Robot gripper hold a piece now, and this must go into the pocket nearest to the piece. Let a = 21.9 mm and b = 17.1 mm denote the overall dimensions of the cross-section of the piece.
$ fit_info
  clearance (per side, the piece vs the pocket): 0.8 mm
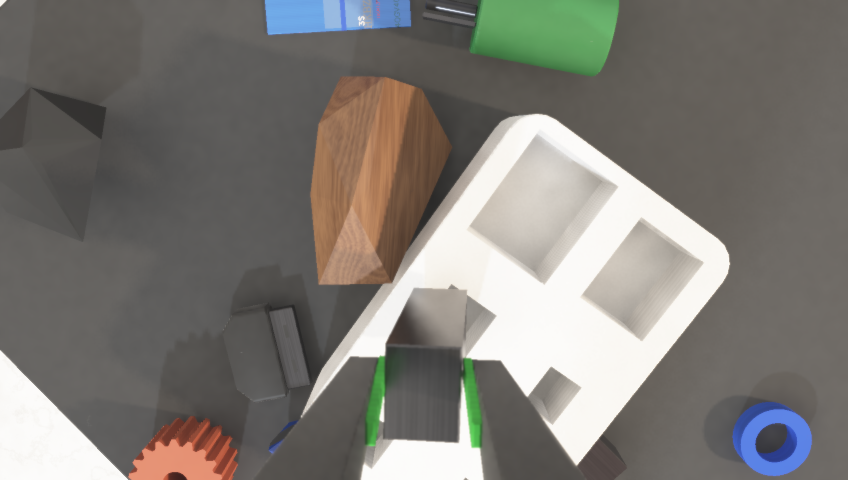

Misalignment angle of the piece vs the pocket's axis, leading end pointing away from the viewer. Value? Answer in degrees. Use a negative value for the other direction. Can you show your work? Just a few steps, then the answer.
Leading end at (439, 321)
50 mm back along its center line: (429, 365)
If it were straight, that would be at (443, 376)
The difference has a component of 11.3 px toward the viewer
At about 3.81 px/mm, that's 11.3 / 3.81 = 3.0 mm
Its tail end leans asin(3.0 / 50) = 3° that way, so its leading end points away from the viewer
Answer: 3

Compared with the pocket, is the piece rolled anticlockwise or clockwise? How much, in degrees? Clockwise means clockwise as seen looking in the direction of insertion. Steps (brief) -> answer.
Across its leading end, its midline runs from (414, 320) to (464, 322)
Matched to the pocket, that would run from (419, 307) to (460, 336)
So it's rolled about 34° anticlockwise
Answer: anticlockwise, 34°

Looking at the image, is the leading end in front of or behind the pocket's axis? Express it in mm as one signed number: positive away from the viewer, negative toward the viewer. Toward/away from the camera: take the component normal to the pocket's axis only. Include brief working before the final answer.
Leading end at (439, 321), pocket at (453, 327)
Gap along the axis ≈ 7.5 mm
Pushed straight in, it lands at (439, 315)
Its miss has a component of 13.4 px toward the viewer
Scale that way ≈ 2.92 px/mm
Offset = 13.4 / 2.92 = 4.6 mm
Answer: -4.6

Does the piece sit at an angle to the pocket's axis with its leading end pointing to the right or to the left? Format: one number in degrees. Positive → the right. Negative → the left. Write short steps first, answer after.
Leading end at (439, 321)
50 mm back along its center line: (429, 365)
If it were straight, that would be at (443, 376)
The difference has a component of 13.0 px to the left
At about 3.97 px/mm, that's 13.0 / 3.97 = 3.3 mm
Its tail end leans asin(3.3 / 50) = 4° that way, so its leading end points to the right
Answer: 4
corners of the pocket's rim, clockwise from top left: (451, 283), (497, 315), (455, 371), (410, 339)
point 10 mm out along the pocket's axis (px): (454, 336)
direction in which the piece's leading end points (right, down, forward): [0.07, -0.11, 0.99]
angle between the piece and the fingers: 5°
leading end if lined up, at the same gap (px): (454, 334)
